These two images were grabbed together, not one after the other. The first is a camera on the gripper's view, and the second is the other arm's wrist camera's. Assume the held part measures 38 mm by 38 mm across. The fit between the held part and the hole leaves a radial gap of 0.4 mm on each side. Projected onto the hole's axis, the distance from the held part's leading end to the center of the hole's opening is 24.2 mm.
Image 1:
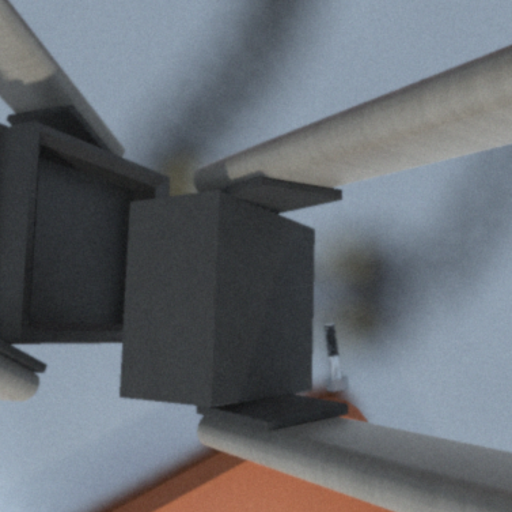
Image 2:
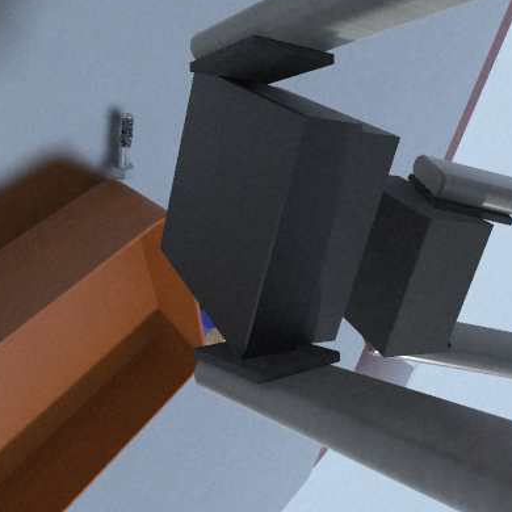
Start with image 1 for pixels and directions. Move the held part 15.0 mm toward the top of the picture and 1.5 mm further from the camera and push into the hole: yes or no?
No. Swing the held part's back end 4° further from the camera, pivoting on its leading end. Then make that move, and push it straight in.
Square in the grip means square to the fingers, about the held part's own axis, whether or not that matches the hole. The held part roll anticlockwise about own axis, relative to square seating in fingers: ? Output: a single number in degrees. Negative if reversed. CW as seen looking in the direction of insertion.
-5
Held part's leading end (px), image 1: (187, 304)
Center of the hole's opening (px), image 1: (107, 244)
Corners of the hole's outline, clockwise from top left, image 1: (46, 142), (161, 186), (156, 325), (36, 321)
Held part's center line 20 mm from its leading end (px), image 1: (262, 303)
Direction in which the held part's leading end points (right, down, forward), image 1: [-0.86, 0.03, 0.50]
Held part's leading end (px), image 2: (361, 256)
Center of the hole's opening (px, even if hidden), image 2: (305, 202)
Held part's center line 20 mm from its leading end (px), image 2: (415, 258)
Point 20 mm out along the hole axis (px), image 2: (367, 205)
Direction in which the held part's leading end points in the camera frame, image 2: [-0.87, -0.08, -0.48]
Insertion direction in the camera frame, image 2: [-0.84, -0.05, -0.53]
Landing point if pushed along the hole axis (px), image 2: (288, 257)
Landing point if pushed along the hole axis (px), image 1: (106, 305)
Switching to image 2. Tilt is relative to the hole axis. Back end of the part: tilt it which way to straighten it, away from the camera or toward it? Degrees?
Away from the camera, 3°
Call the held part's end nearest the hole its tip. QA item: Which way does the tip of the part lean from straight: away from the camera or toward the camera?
The tip leans 3° away from the camera.
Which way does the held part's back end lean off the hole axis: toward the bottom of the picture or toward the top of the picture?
Down
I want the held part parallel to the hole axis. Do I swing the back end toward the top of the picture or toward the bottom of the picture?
Up
